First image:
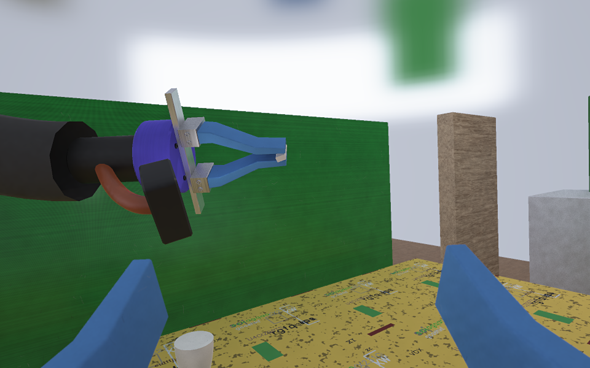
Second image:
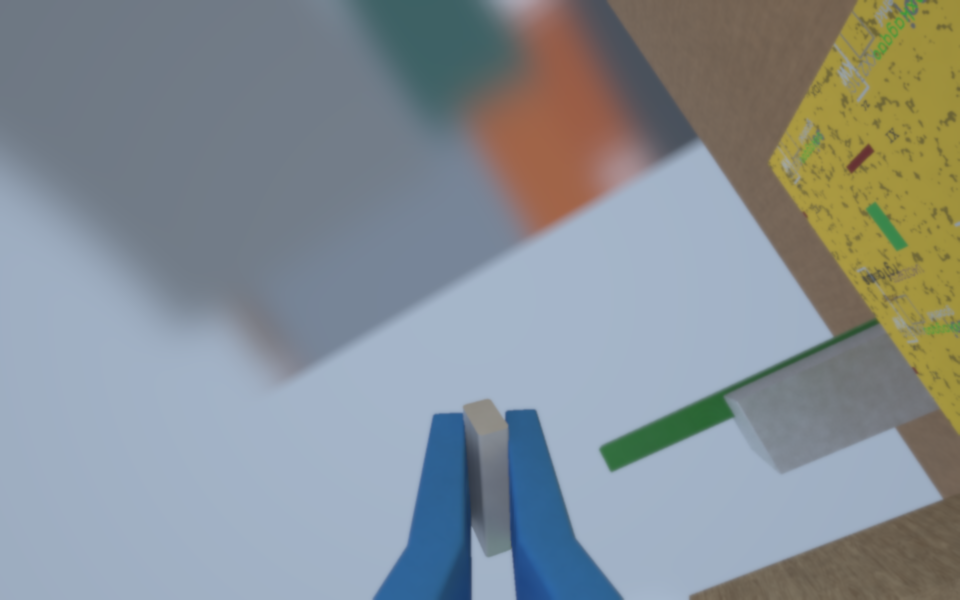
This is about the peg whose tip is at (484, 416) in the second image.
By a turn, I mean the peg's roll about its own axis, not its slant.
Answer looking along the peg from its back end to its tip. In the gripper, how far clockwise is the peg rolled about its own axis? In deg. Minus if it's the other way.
19

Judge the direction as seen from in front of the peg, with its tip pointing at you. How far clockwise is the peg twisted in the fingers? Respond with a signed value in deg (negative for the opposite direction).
-19

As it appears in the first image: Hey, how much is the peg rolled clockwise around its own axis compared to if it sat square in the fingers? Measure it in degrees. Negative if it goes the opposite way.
-19

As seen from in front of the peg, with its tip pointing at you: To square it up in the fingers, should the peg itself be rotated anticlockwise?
no
